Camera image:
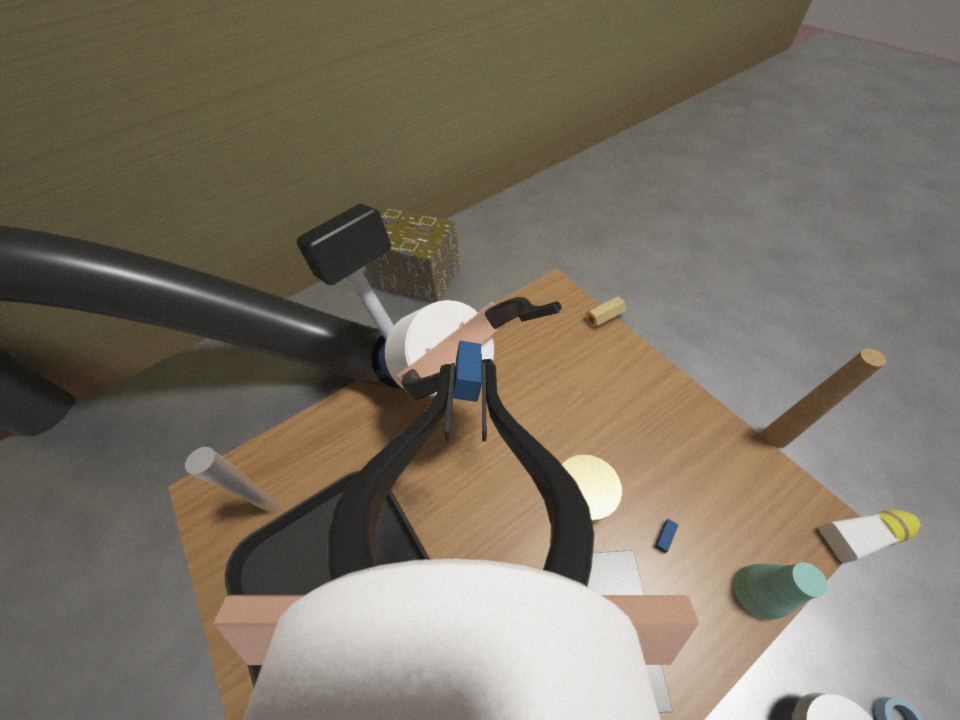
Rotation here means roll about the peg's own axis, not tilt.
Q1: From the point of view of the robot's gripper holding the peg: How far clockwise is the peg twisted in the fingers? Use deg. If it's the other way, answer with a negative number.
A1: 11
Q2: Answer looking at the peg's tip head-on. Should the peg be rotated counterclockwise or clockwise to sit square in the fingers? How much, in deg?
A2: clockwise, 11°
